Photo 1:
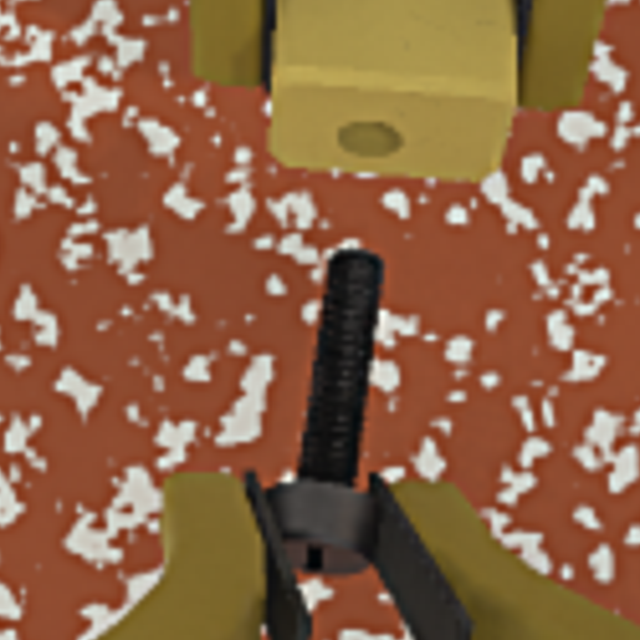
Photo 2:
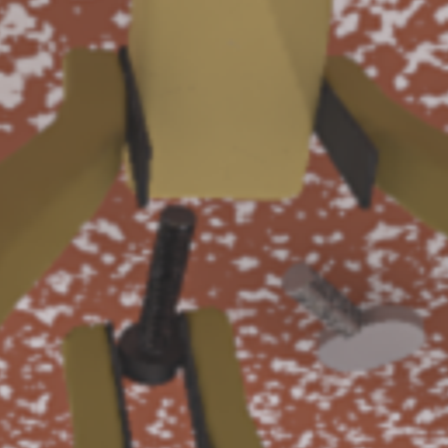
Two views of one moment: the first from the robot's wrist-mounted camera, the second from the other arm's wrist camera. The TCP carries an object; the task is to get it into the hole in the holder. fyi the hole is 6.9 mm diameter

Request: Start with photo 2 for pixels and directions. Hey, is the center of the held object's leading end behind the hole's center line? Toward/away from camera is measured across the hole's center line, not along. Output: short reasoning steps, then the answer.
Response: Photo 2: tip at [179, 214], hole at [194, 164]
Photo 1: tip at [357, 261], hole at [369, 139]
Let g be the gap along the axis, d the offset away from photo 2's camera, and s the offset to the right in photo 2
s ≈ -1.4 mm
In photo 2 it looks 7.9 mm out along the axis: 0.86 g - 0.51 d = 7.9
In photo 1 it looks 12.5 mm out along the axis: 0.82 g + 0.56 d - 0.07 s = 12.5
Solving: g = 11.9 mm, d = 4.7 mm
Answer: yes
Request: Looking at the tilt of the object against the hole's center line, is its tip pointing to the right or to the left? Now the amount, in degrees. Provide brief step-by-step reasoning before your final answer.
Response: Tip at [179, 214]
30 mm back along its center line: [148, 356]
If it were straight, that would be at [161, 358]
The difference has a component of 13.2 px to the left
At about 5.86 px/mm, that's 13.2 / 5.86 = 2.3 mm
Its rear end leans asin(2.3 / 30) = 4° that way, so its tip points to the right
Answer: right, 4°
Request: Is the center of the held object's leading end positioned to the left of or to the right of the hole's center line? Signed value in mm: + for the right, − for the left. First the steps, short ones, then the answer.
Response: Tip at [179, 214], hole at [194, 164]
Gap along the axis ≈ 11.9 mm
Pushed straight in, it lands at [186, 147]
Its miss has a component of 9.2 px to the left
Scale that way ≈ 6.81 px/mm
Offset = 9.2 / 6.81 = 1.4 mm
Answer: -1.4
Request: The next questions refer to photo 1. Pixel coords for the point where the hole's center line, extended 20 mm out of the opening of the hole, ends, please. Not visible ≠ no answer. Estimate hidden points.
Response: [362, 308]
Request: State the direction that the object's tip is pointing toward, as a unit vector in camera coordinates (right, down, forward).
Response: [0.18, -0.92, 0.35]
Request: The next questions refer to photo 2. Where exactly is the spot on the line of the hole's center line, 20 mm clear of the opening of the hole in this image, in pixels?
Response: [180, 274]
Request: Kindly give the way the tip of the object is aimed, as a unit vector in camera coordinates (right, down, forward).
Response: [0.12, -0.90, -0.43]
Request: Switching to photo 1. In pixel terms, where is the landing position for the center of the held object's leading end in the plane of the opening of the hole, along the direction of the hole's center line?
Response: [361, 164]
